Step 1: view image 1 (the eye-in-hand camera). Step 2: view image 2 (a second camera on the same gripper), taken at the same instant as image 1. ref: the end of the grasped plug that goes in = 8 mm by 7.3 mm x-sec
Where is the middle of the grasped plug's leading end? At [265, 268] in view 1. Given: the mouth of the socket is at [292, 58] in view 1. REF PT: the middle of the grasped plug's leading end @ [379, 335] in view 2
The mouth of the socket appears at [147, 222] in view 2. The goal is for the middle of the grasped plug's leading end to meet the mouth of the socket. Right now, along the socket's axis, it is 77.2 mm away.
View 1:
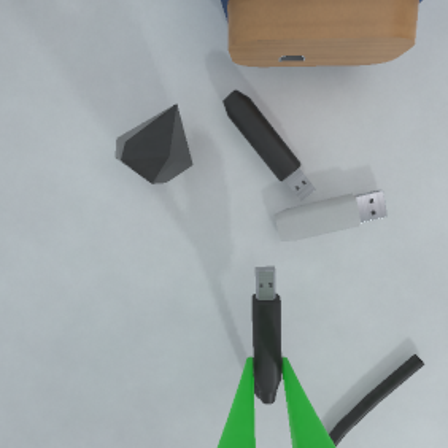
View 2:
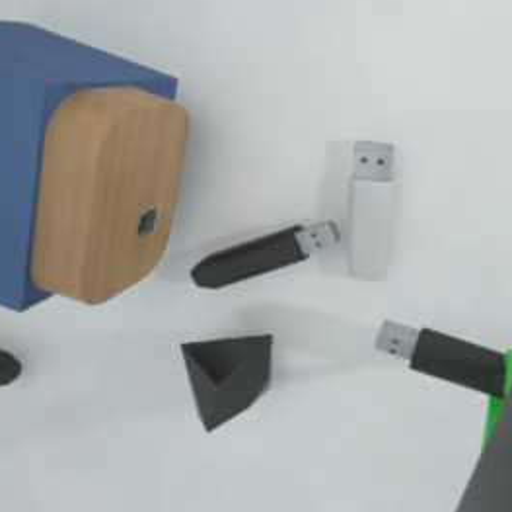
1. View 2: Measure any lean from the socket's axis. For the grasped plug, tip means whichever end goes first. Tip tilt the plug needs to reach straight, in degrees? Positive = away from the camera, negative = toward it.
-2.2°
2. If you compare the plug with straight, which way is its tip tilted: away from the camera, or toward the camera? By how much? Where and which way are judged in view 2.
Away from the camera, 2.2 degrees
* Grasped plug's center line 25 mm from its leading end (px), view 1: [266, 327]
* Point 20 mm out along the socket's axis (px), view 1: [290, 117]
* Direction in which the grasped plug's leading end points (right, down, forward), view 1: [-0.03, -0.98, -0.21]
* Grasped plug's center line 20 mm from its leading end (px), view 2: [439, 355]
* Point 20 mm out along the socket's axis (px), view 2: [211, 244]
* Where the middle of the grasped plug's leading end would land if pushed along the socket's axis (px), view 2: [134, 252]
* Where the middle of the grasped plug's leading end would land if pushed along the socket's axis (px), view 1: [266, 56]
